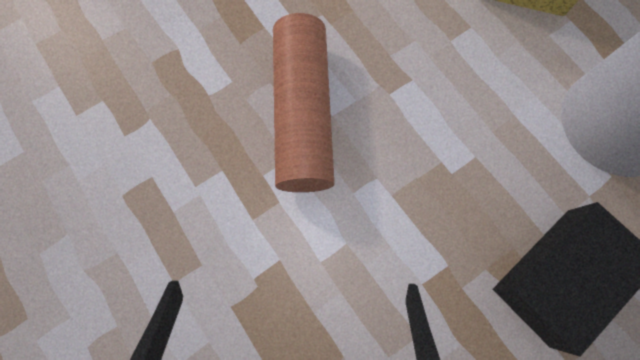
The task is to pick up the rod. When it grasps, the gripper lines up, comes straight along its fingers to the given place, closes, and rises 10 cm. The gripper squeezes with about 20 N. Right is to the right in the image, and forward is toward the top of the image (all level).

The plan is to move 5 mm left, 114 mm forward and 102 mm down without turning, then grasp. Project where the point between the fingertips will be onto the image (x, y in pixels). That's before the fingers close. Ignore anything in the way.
(301, 106)

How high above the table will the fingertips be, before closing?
8 mm

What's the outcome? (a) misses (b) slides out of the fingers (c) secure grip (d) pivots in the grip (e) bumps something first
c
